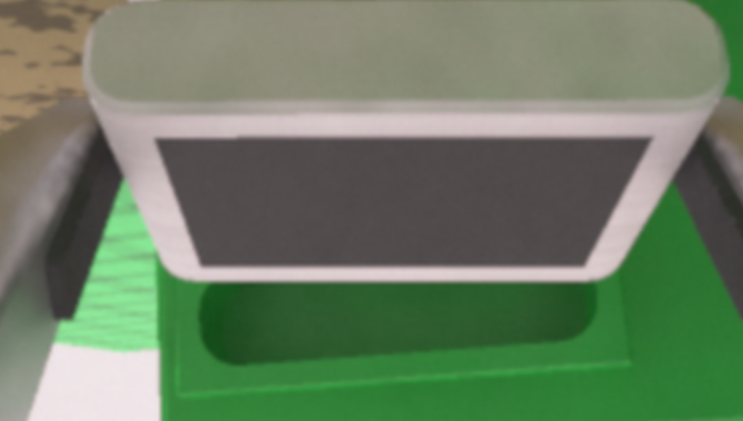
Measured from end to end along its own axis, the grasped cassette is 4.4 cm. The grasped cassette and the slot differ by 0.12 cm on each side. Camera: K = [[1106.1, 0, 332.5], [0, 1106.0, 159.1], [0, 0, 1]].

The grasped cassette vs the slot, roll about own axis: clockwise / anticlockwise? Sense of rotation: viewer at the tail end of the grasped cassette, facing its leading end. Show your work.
Across its leading end, its midline runs from (167, 236) to (614, 236)
Matched to the slot, that would run from (166, 248) to (612, 224)
So it's rolled about 3° clockwise
=> Clockwise
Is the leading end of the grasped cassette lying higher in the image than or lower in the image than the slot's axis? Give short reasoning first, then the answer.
Leading end at (389, 236), slot at (393, 304)
Gap along the axis ≈ 29.8 mm
Pushed straight in, it lands at (404, 271)
Its miss has a component of 33.5 px toward the top of the picture
Scale that way ≈ 6.73 px/mm
Offset = 33.5 / 6.73 = 5.0 mm
=> Higher
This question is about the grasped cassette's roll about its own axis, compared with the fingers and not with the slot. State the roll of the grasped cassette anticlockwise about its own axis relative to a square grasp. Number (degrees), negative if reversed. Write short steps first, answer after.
Across its leading end, its midline runs from (167, 236) to (614, 236)
Square in the fingers, that would run from (167, 236) to (614, 236)
So it's rolled about 0°
=> 0
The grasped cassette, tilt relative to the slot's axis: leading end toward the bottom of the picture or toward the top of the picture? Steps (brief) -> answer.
Leading end at (389, 236)
30 mm back along its center line: (398, 122)
If it were straight, that would be at (366, 182)
The difference has a component of 61.5 px toward the top of the picture
At about 9.91 px/mm, that's 61.5 / 9.91 = 6.2 mm
Its tail end leans asin(6.2 / 30) = 12° that way, so its leading end points toward the bottom of the picture
=> Down
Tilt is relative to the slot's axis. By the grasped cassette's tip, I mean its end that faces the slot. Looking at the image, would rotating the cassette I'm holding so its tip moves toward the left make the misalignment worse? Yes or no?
Yes
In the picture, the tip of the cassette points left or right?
left
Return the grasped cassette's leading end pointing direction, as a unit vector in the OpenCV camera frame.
[0.02, 0.44, 0.90]
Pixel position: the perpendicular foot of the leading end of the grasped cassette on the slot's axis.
(376, 276)
